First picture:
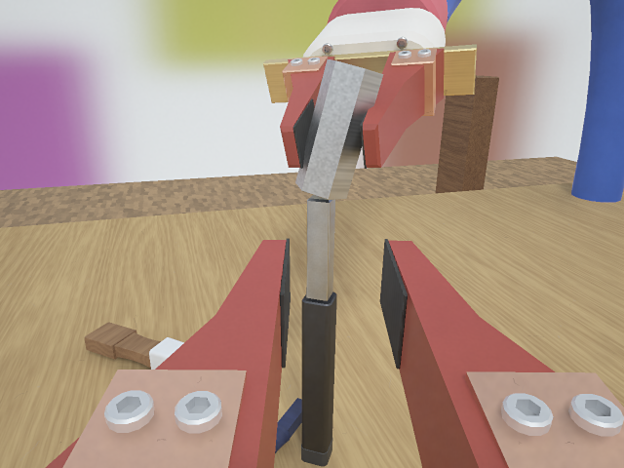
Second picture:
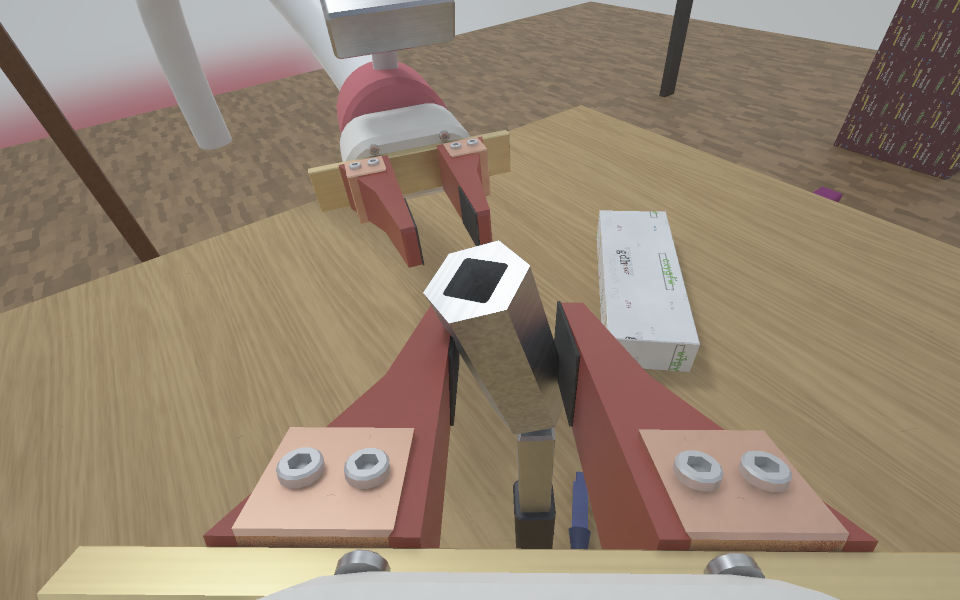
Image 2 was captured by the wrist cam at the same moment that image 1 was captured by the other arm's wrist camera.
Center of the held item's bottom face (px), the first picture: (320, 191)
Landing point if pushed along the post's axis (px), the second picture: (530, 406)
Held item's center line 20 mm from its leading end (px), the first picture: (334, 140)
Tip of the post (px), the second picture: (535, 422)

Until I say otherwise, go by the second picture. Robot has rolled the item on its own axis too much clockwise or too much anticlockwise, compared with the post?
clockwise

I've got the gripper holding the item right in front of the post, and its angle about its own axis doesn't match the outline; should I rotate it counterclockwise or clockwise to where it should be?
Rotate it 28.0° counterclockwise.
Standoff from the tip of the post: 0.0034 m
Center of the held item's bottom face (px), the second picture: (530, 399)

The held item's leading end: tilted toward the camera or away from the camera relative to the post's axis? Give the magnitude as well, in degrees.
6.8 degrees away

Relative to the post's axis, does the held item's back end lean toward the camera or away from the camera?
Toward

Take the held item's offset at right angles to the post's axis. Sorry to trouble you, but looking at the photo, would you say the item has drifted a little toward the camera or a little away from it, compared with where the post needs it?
away

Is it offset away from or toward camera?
Away
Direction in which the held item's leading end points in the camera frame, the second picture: [0.30, 0.63, 0.72]
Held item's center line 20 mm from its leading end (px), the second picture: (511, 357)
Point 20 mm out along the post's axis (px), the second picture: (536, 374)
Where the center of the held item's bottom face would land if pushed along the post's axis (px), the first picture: (320, 199)
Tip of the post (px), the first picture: (321, 196)

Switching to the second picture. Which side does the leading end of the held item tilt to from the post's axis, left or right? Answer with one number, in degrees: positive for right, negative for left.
12.6
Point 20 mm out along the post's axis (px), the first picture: (322, 146)

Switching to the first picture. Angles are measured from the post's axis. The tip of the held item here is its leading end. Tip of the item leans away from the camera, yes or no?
No

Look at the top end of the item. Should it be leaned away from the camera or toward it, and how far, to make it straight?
Toward the camera, 1.7 degrees
